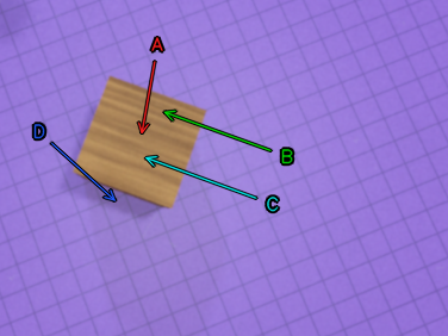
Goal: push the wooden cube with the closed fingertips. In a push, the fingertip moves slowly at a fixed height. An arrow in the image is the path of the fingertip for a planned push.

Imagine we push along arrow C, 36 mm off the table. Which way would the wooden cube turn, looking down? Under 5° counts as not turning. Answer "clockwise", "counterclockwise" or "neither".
clockwise
